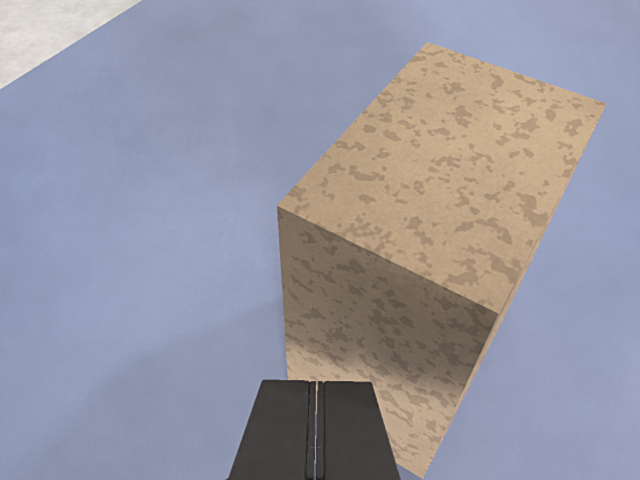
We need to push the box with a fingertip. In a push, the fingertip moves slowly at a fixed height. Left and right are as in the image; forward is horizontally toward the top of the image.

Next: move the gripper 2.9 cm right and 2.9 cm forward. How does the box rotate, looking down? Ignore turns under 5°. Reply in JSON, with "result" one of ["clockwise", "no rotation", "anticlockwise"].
{"result": "anticlockwise"}
